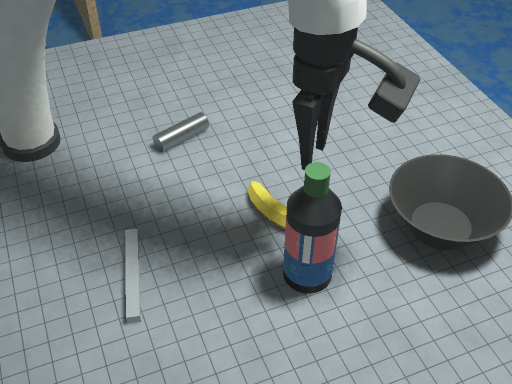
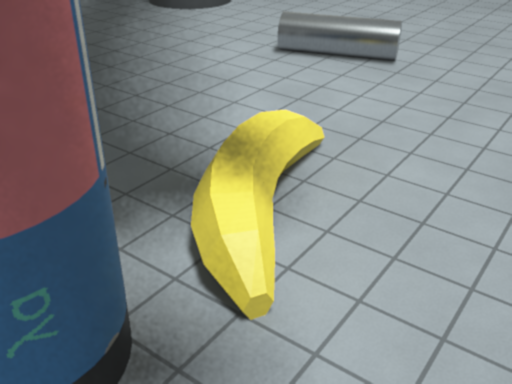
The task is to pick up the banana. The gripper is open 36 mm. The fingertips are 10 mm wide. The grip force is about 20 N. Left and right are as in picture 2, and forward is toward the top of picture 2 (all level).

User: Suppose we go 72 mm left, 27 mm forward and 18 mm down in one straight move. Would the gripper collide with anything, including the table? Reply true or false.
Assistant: false
